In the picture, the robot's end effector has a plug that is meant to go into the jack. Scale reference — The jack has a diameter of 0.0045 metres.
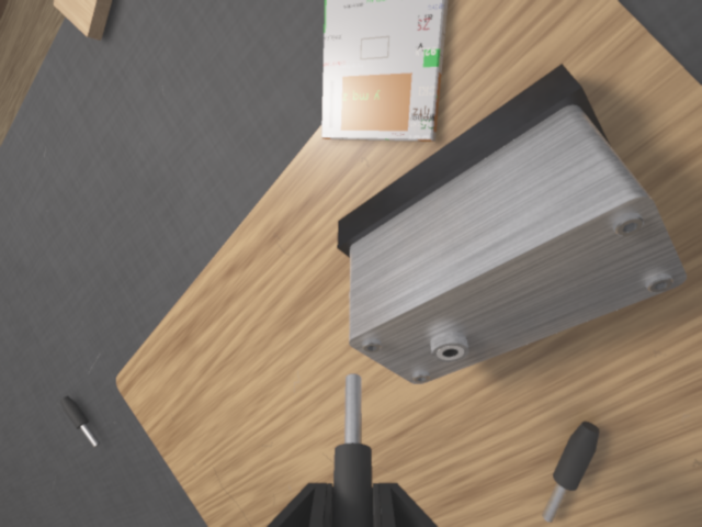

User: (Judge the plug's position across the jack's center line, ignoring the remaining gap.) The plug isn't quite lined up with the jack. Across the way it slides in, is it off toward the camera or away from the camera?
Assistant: toward
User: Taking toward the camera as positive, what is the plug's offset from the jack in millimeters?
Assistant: 6.9 mm
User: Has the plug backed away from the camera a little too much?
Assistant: No
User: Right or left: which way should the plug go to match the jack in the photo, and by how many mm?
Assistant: Right, 25.7 mm
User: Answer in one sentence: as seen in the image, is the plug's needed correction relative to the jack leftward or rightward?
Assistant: Its needed correction is rightward.
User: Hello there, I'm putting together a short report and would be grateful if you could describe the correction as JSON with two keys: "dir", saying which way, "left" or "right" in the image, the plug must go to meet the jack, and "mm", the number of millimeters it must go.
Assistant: {"dir": "right", "mm": 25.7}
